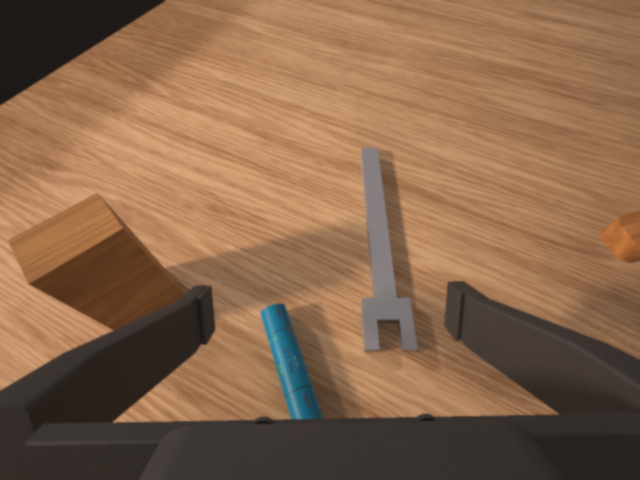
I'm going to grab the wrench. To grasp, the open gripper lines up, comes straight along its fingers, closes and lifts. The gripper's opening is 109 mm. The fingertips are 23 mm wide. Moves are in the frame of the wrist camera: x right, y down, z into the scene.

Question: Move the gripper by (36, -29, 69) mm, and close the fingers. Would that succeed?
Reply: Yes.
